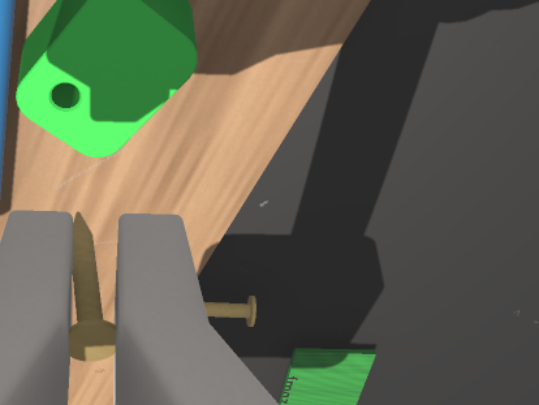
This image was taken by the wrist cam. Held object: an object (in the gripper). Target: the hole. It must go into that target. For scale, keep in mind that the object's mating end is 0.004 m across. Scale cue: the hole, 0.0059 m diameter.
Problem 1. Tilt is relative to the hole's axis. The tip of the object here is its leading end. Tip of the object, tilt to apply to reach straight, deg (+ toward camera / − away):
-3°
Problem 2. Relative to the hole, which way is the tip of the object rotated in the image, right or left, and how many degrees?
Left, 6 degrees
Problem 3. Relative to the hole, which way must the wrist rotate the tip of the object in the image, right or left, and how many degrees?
Right, 6 degrees
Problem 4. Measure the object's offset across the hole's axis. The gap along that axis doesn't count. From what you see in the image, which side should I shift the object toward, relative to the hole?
The left
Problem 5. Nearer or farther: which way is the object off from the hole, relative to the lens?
Nearer
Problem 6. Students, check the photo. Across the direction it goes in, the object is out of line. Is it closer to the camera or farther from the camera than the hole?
Closer
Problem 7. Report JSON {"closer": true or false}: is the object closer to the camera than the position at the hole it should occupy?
{"closer": true}
